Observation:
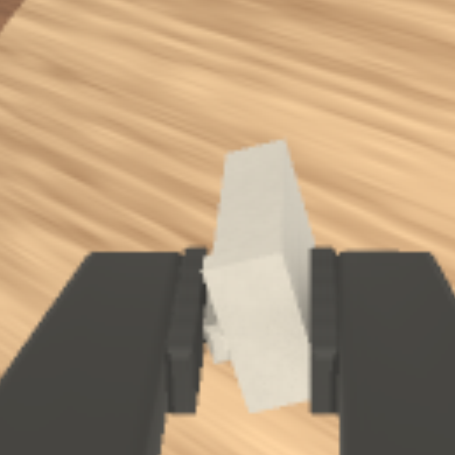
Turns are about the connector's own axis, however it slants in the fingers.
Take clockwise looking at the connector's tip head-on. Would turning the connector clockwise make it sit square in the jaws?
no

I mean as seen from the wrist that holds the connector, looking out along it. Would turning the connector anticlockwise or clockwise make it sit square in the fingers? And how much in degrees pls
15° clockwise

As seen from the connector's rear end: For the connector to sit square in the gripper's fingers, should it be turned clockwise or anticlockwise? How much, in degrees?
15° clockwise

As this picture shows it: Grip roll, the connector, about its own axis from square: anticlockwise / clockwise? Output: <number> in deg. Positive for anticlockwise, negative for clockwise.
+15
